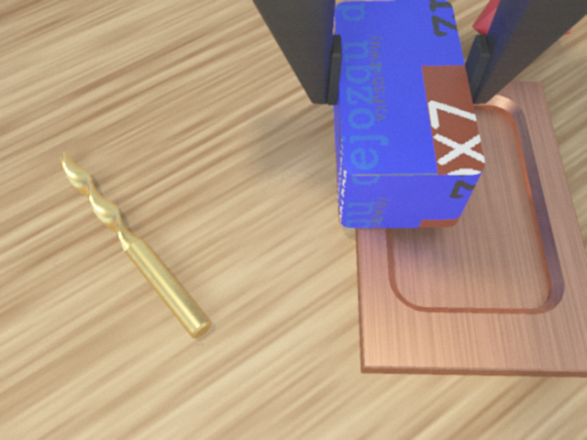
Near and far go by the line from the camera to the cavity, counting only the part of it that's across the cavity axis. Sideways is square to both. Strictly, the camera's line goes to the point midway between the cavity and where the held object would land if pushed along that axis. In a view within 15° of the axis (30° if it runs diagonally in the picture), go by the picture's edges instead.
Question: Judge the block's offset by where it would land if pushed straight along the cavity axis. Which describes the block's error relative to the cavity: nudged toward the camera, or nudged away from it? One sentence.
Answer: It's nudged away from the camera.

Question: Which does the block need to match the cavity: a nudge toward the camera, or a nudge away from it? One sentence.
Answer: It needs a nudge toward the camera.

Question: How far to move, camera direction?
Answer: 8 mm toward the camera.

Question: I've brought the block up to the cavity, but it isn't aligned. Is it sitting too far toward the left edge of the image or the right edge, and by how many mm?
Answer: The left edge, 21 mm

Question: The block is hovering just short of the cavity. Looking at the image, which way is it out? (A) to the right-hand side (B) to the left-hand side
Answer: B

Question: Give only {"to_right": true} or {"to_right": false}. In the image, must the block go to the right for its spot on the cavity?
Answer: {"to_right": true}
